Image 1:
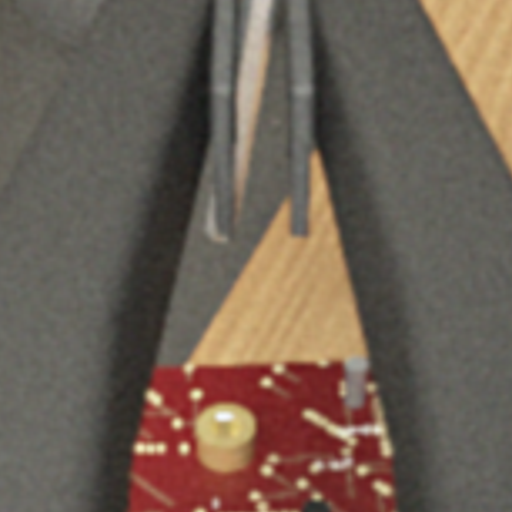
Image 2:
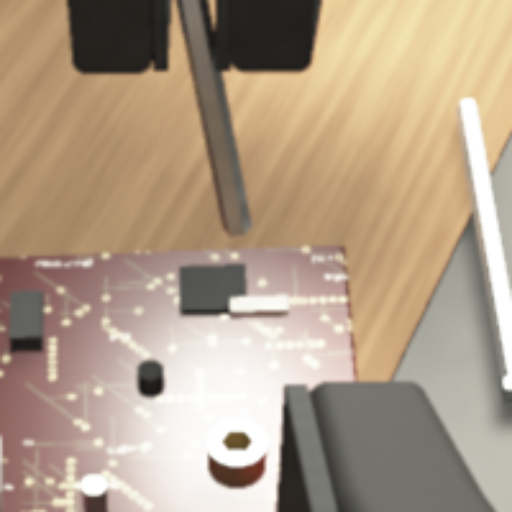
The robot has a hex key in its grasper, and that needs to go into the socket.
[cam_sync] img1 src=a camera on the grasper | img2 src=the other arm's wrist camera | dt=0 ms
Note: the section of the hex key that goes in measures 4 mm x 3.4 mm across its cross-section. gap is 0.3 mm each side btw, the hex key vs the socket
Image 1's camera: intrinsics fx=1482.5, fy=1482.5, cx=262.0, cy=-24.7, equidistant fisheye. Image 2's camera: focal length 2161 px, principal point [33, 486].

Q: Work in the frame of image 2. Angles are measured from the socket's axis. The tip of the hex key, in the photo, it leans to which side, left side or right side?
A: right

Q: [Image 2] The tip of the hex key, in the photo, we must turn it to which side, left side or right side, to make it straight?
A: left

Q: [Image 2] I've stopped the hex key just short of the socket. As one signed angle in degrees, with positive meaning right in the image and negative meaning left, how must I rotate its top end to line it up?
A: 8.3°

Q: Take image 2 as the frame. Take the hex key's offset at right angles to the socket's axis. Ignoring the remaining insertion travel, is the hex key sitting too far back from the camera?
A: Yes.

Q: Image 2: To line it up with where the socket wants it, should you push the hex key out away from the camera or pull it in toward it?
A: Pull in
